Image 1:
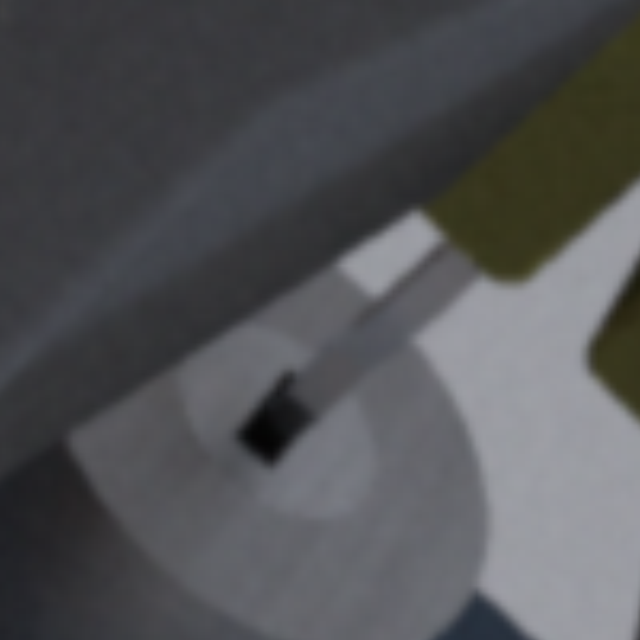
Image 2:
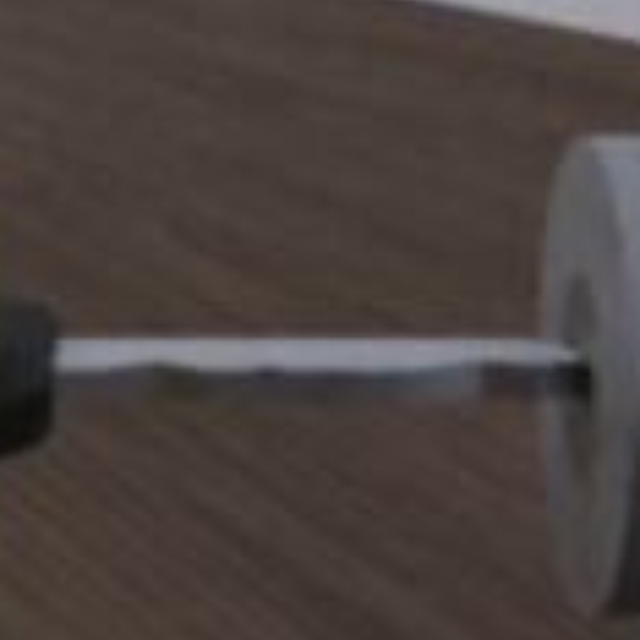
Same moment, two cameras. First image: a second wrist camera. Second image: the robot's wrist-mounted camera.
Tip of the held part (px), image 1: (283, 419)
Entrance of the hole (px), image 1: (279, 418)
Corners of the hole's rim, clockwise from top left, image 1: (287, 368), (324, 401), (270, 472), (232, 436)
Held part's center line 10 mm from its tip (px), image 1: (404, 309)
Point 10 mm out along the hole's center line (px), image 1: (400, 309)
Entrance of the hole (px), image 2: (580, 375)
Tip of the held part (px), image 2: (578, 372)
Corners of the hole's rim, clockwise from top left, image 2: (570, 336), (594, 370), (592, 415), (568, 379)
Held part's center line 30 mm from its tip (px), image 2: (104, 373)
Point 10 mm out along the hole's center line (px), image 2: (422, 375)
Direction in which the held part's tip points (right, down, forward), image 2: [1.00, 0.00, 0.00]
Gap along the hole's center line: 0.2 mm
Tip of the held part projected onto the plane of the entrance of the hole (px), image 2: (580, 372)
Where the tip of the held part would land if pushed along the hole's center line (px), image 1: (282, 421)
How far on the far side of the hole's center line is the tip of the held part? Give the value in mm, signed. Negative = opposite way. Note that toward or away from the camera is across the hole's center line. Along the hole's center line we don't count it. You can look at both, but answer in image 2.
0.0
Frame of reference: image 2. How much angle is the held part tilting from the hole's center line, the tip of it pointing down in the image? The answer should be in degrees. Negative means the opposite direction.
0
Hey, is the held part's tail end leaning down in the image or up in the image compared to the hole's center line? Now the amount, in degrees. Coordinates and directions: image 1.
0°
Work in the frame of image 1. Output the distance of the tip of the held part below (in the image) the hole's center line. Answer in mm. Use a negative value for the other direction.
0.2
